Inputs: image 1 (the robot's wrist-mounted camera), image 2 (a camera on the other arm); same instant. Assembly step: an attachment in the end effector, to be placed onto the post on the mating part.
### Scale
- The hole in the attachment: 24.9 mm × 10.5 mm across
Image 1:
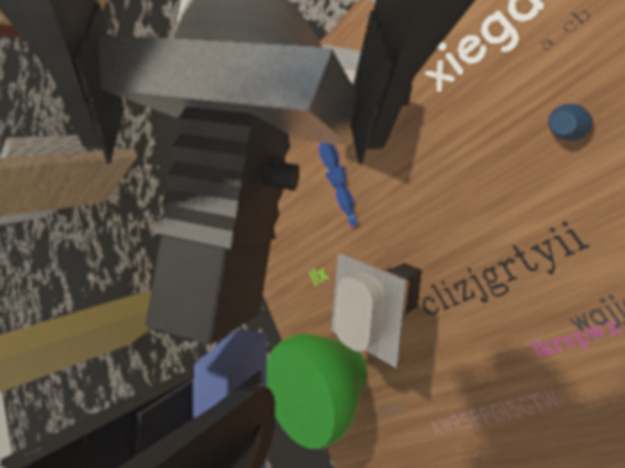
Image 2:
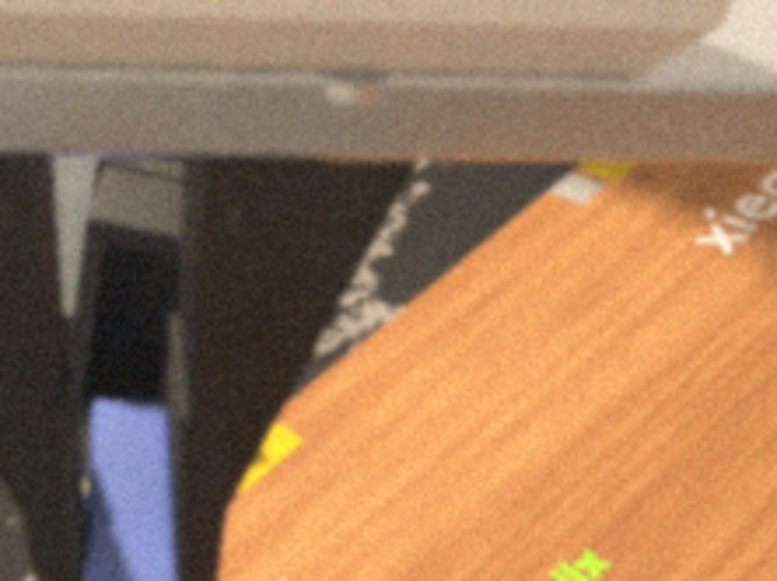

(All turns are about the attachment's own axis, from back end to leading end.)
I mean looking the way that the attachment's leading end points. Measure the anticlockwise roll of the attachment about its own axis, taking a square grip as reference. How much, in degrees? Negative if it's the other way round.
-22
